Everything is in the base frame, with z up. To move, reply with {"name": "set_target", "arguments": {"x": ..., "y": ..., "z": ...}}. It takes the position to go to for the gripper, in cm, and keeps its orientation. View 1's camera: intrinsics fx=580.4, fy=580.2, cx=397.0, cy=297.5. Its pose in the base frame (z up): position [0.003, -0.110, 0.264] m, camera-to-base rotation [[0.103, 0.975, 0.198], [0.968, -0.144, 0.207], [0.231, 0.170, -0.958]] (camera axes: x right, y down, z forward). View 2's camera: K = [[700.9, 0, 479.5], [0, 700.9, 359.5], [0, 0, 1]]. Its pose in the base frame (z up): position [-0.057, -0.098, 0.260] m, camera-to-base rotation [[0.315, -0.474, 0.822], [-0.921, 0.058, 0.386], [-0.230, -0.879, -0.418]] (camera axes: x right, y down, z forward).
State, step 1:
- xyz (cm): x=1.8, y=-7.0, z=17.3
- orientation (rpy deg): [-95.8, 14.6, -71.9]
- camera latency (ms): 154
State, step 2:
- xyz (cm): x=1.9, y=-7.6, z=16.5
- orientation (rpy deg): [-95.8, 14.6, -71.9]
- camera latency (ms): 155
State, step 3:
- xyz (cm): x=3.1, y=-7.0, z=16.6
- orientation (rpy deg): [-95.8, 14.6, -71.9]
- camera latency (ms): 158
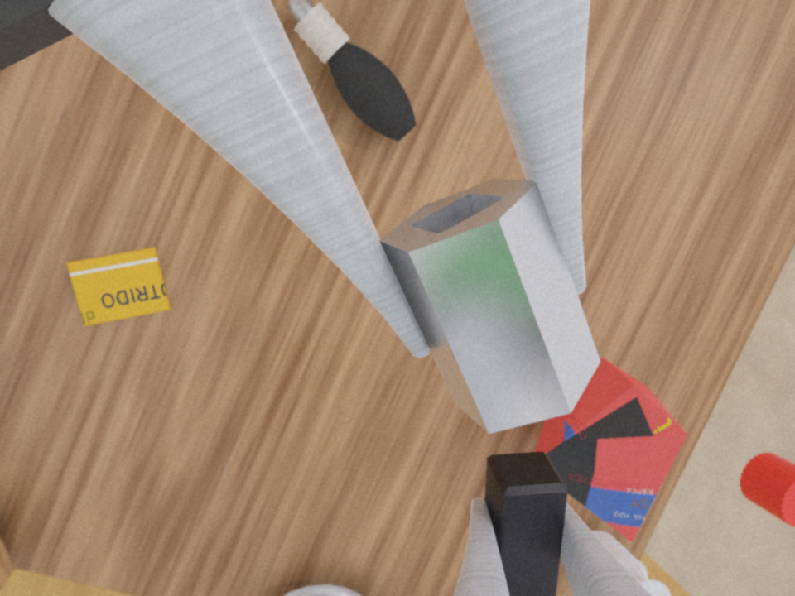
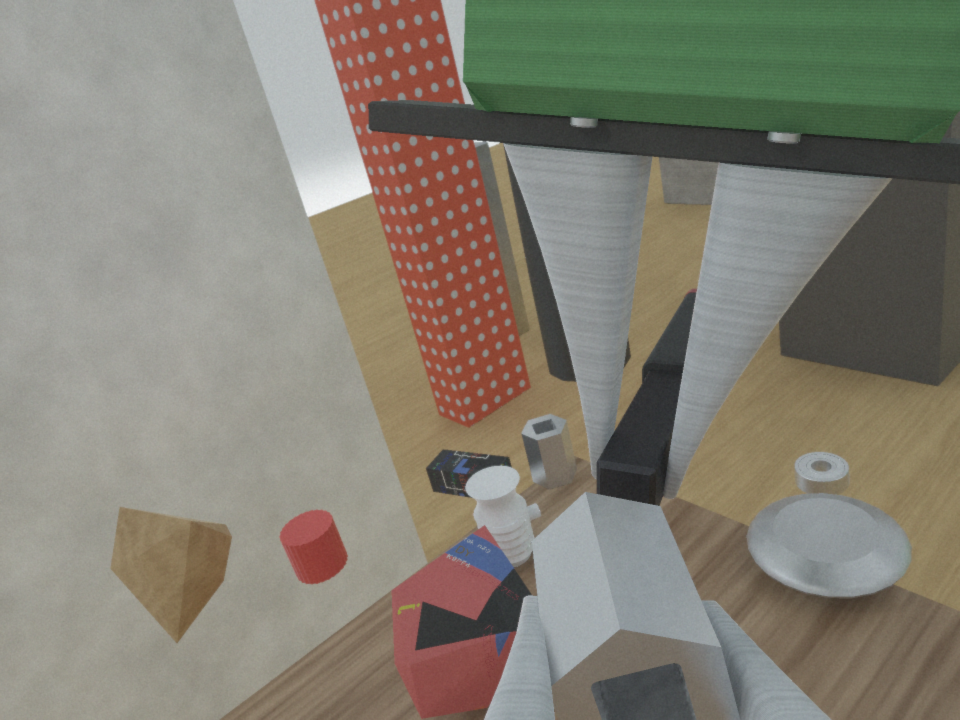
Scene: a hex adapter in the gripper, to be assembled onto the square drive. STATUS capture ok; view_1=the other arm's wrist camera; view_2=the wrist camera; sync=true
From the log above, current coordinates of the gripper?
x=3.1, y=-7.0, z=16.6

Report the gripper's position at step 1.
x=1.8, y=-7.0, z=17.3

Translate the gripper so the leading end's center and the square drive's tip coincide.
{"name": "set_target", "arguments": {"x": 4.7, "y": -7.2, "z": 16.8}}
